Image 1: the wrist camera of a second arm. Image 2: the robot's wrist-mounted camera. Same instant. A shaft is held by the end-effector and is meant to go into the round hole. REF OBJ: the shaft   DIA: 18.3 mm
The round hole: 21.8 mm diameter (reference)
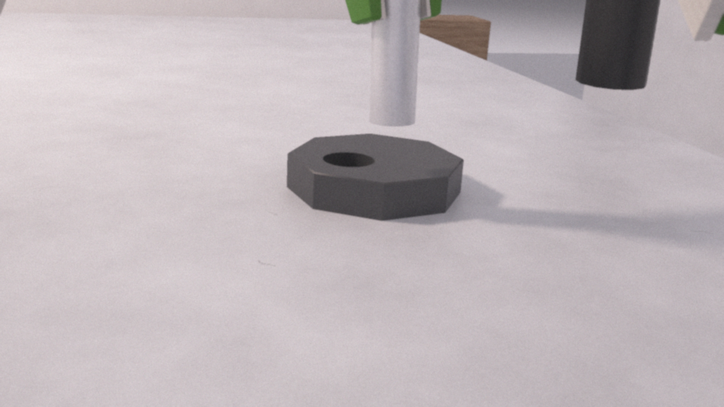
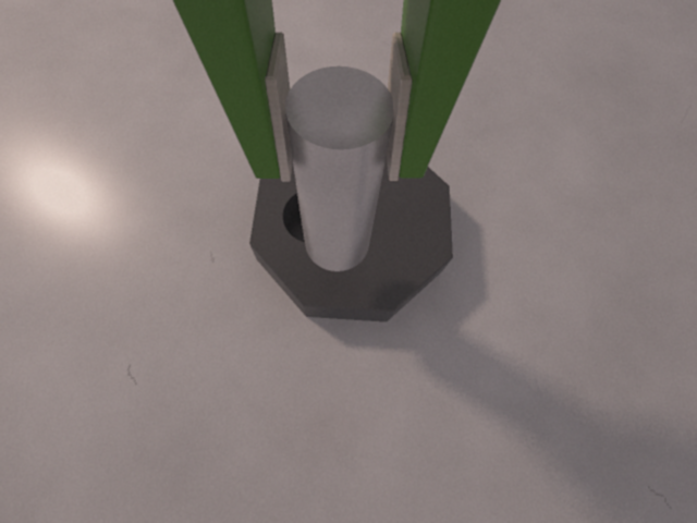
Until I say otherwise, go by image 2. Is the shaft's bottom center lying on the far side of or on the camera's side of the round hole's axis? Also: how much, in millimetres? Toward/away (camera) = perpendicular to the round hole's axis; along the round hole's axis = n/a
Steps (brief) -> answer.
Image 2: bottom at [337, 241], round hole at [313, 215]
Image 1: bottom at [392, 121], round hole at [348, 159]
Let g be the gap along the axis, d the offset away from image 2's camera, and s the offset to the right in image 2
s ≈ 7.3 mm
In image 2 it looks -7.9 mm out along the axis: 0.47 g + 0.88 d - 0.05 s = -7.9
In image 1 it looks 15.8 mm out along the axis: 0.96 g + 0.24 d + 0.15 s = 15.8
Solving: g = 20.1 mm, d = -19.3 mm
Final answer: camera's side, 19.3 mm
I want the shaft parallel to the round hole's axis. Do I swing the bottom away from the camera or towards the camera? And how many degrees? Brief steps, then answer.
If it were straight, the shaft would be seen about 24° from end-on
It's seen about 26° from end-on
Its top leans 26 - 24 = 2° away from the camera, so its bottom points towards the camera
Final answer: away, 2°
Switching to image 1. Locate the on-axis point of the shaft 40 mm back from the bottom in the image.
[395, 17]
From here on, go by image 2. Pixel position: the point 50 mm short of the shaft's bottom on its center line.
[339, 112]
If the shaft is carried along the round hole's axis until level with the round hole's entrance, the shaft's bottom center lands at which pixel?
[335, 266]
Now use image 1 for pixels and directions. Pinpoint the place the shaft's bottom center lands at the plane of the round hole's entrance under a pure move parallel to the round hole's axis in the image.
[388, 170]
